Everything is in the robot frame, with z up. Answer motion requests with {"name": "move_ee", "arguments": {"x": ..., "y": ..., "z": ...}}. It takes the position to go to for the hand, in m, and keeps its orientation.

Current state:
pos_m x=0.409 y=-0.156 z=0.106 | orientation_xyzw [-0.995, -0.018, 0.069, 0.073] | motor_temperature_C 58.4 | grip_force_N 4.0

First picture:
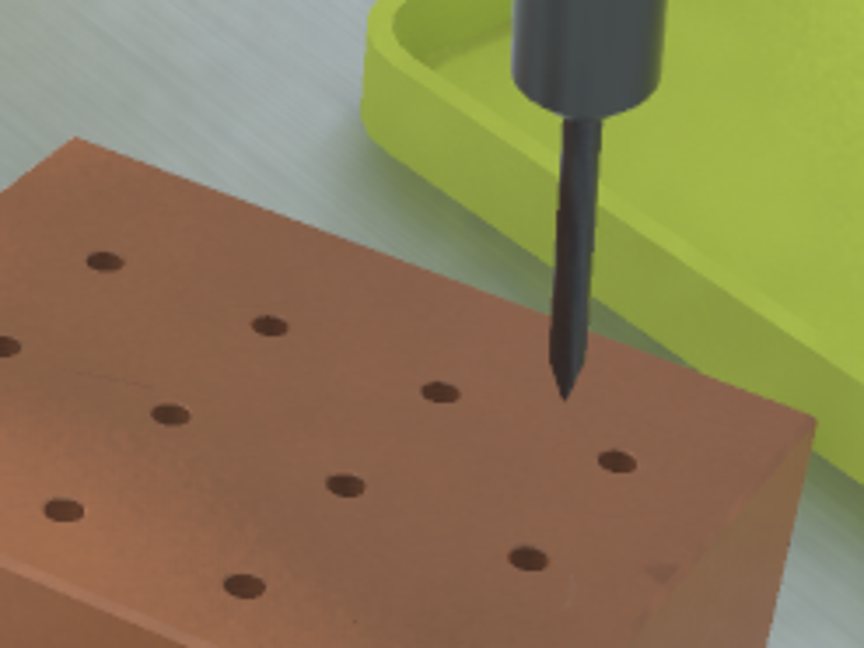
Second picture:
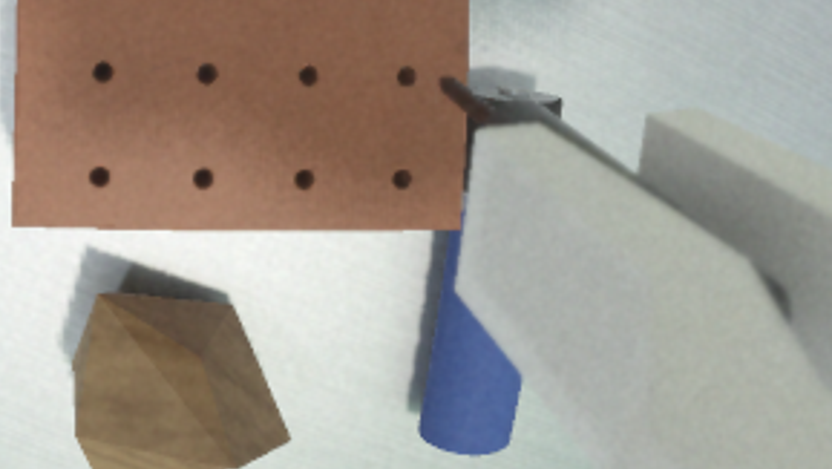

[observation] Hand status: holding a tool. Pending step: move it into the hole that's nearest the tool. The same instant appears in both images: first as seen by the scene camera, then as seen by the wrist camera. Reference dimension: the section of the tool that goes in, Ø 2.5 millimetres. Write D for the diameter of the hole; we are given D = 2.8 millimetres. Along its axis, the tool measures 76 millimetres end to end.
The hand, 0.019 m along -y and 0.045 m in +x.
{"name": "move_ee", "arguments": {"x": 0.454, "y": -0.175, "z": 0.106}}
